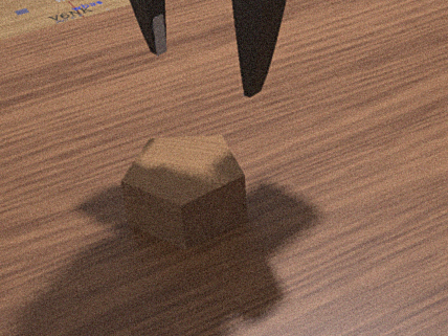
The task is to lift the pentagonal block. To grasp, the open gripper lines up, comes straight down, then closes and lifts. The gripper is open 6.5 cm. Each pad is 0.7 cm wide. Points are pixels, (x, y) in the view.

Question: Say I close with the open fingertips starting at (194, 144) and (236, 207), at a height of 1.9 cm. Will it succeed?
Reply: Yes
